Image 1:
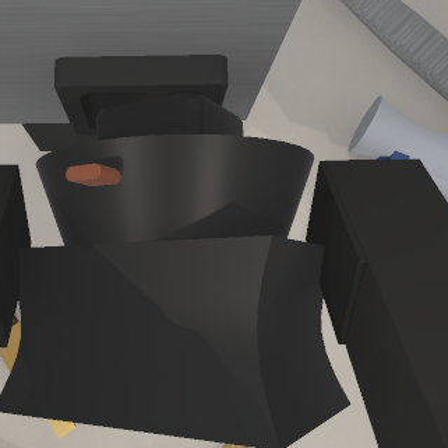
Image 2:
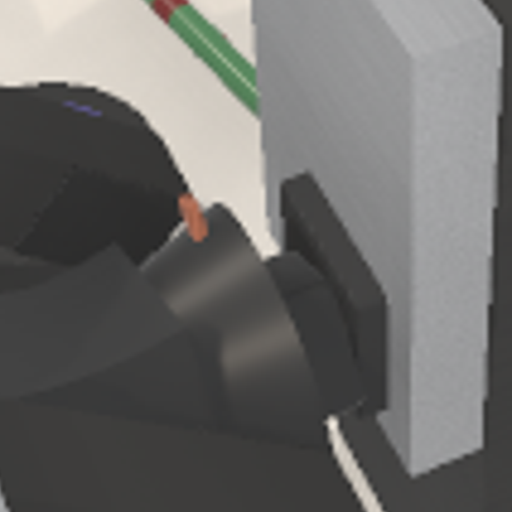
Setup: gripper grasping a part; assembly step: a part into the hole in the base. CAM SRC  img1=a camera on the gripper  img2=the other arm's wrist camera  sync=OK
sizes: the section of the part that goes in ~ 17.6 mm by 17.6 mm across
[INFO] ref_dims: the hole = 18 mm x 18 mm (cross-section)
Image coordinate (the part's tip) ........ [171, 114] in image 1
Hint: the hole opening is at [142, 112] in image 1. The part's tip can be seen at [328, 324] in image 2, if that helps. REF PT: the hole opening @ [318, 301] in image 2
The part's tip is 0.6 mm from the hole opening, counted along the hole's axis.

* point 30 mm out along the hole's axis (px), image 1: [144, 311]
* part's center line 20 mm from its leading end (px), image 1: [173, 245]
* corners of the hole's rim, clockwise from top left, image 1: [77, 93], [205, 91], [197, 129], [90, 130]
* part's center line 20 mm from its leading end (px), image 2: [182, 383]
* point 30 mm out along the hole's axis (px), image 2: [99, 383]
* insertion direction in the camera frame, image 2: [0.91, -0.30, 0.29]
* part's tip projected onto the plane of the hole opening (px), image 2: [332, 322]
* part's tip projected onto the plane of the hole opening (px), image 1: [171, 111]
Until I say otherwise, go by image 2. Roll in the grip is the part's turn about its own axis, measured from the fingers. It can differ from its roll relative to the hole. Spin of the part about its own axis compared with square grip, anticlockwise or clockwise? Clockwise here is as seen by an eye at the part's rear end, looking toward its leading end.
anticlockwise
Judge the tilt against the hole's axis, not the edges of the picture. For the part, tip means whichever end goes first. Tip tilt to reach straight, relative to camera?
2° away from the camera.
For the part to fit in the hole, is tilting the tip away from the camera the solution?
Yes
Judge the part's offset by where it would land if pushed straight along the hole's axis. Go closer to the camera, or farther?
Farther.
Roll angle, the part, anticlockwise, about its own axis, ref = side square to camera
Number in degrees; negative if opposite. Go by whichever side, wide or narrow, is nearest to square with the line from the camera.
-23
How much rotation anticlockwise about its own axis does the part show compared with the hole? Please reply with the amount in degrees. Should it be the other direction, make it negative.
31
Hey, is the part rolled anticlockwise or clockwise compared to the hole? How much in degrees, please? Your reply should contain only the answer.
31 deg anticlockwise
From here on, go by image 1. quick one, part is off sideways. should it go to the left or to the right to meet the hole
to the left
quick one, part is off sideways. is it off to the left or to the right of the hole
to the right
